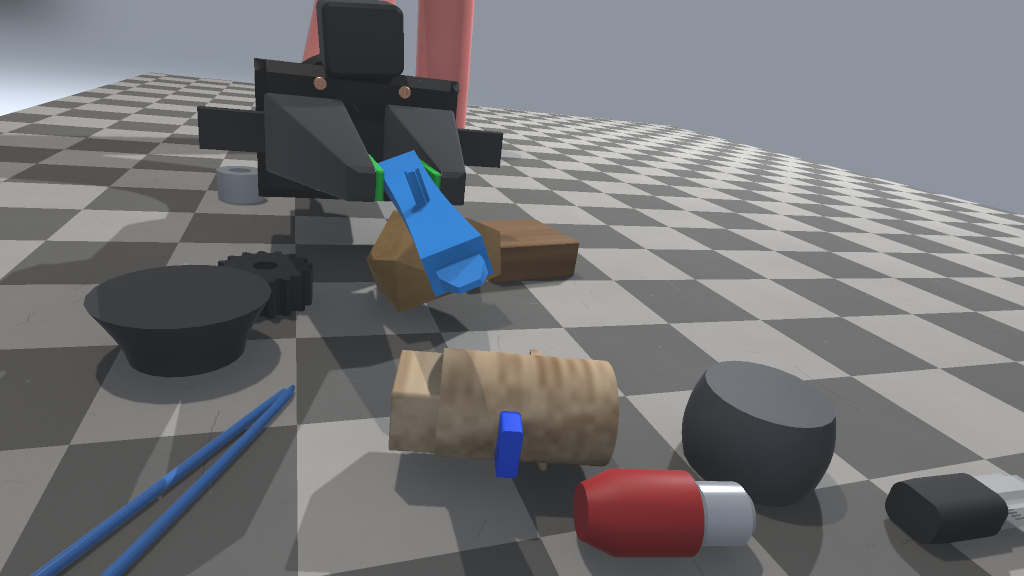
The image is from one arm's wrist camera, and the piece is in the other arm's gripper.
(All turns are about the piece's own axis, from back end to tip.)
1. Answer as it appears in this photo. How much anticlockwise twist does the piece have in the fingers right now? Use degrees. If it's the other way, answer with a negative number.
24
